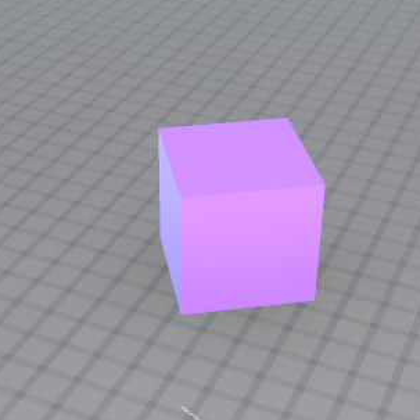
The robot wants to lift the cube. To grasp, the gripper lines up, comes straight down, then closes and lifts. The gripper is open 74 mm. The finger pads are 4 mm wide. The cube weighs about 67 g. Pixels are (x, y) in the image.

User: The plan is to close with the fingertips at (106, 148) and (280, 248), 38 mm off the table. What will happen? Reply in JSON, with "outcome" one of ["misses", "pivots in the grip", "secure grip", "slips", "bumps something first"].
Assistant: {"outcome": "slips"}
